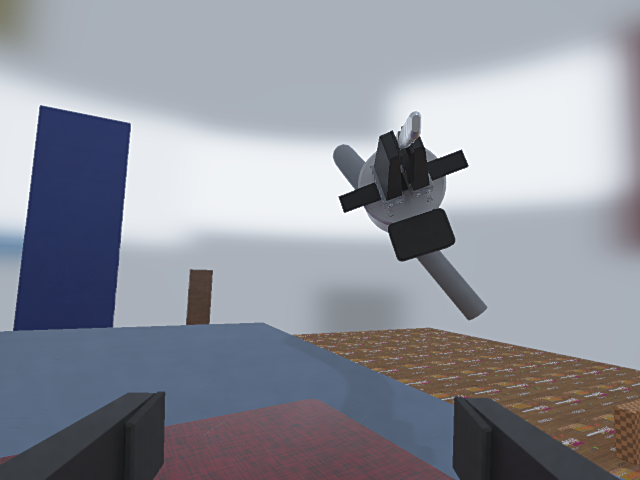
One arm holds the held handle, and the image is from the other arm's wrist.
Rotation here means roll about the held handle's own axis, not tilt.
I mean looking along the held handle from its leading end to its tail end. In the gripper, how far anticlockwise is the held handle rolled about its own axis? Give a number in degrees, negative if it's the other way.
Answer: -21
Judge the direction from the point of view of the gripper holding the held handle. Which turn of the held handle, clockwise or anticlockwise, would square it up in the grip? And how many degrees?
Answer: 21° clockwise
